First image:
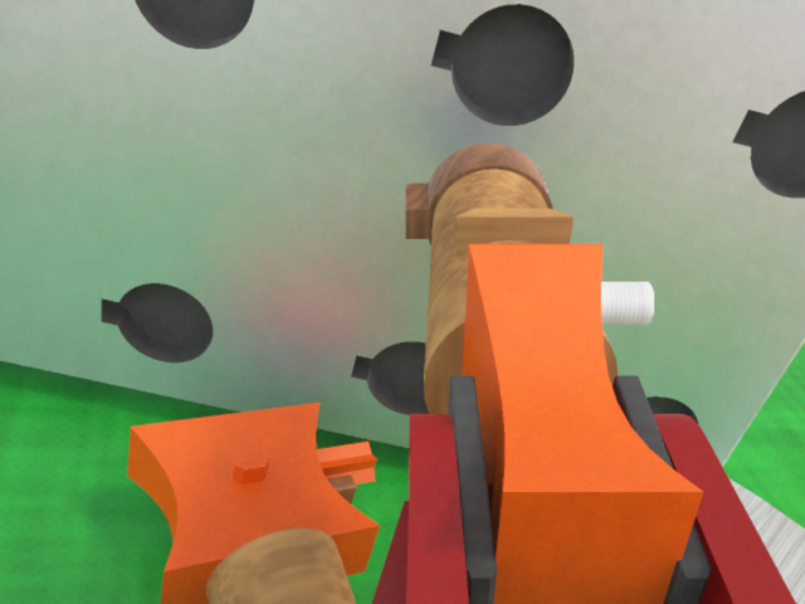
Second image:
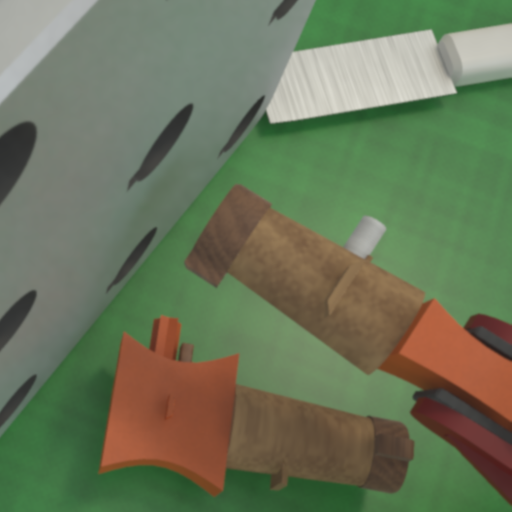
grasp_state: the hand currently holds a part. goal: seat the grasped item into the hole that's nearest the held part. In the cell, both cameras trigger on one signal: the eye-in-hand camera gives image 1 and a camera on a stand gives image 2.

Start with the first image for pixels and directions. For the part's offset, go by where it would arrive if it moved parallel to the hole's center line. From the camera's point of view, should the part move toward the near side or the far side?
Toward the near side.
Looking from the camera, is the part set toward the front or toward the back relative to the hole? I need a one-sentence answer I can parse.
It is set toward the back.
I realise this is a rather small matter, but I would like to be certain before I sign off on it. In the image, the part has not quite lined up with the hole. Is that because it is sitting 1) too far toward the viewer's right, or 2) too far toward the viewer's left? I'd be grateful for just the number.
2
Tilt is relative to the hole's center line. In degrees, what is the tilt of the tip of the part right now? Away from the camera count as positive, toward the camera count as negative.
-2°
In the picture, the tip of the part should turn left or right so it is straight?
right
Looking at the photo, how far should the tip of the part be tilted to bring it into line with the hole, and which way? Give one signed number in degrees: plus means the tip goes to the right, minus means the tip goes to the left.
3°
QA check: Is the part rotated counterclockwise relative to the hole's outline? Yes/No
Yes
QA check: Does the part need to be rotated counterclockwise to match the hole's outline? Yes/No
No
